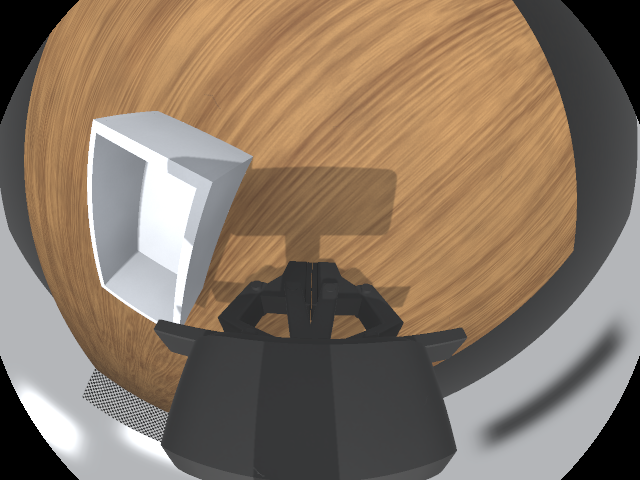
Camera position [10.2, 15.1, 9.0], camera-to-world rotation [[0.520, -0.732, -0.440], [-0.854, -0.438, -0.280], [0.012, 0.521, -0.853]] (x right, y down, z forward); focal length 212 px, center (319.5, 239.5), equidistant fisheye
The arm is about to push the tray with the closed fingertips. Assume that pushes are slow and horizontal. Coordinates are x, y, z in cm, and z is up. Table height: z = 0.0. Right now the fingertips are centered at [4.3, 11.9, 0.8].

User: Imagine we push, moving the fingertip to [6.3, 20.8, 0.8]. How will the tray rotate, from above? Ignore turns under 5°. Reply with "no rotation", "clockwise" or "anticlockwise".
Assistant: anticlockwise

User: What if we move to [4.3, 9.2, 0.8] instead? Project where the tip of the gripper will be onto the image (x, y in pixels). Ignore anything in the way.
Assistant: [354, 289]

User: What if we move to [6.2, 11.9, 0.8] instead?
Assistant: [332, 243]

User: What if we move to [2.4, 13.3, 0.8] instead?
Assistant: [270, 282]

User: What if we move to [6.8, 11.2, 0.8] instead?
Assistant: [351, 239]
